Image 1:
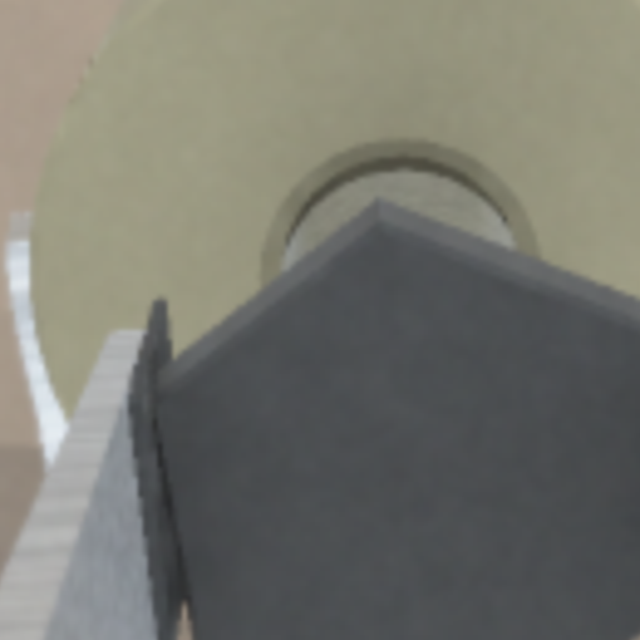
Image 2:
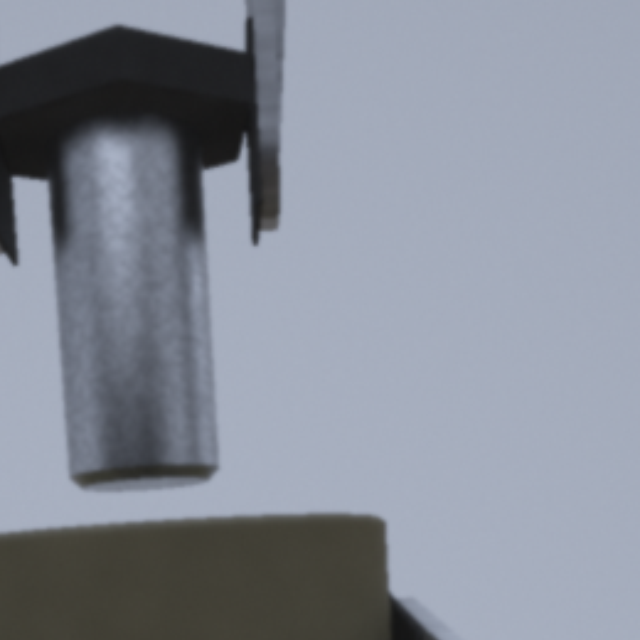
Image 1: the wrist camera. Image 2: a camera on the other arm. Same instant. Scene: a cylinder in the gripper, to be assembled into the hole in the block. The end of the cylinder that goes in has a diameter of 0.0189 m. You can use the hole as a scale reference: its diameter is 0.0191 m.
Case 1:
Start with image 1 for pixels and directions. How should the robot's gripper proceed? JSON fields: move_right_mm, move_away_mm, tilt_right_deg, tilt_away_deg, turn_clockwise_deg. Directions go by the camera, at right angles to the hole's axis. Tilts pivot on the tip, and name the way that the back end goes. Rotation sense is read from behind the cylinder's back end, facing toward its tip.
{"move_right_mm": 0.0, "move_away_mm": 1.1, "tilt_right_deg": 0, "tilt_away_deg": 0, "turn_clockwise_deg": 0}

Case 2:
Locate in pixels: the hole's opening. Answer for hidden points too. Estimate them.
[400, 279]

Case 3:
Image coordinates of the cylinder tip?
[401, 287]

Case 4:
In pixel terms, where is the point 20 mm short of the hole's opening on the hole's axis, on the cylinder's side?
[408, 354]

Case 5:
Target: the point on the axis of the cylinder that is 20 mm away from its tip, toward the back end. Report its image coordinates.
[409, 366]

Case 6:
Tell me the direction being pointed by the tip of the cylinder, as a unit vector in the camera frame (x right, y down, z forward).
[-0.02, -0.39, 0.92]

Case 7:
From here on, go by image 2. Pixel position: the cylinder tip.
[145, 485]

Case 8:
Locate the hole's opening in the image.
[147, 535]

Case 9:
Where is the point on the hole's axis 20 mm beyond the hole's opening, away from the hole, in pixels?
[137, 371]

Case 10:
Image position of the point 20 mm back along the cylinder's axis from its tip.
[134, 320]

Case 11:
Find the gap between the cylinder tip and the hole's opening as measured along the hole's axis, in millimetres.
6

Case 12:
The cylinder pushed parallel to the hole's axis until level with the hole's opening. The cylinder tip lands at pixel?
[148, 535]

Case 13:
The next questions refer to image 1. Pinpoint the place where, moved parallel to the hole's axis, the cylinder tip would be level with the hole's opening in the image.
[399, 266]
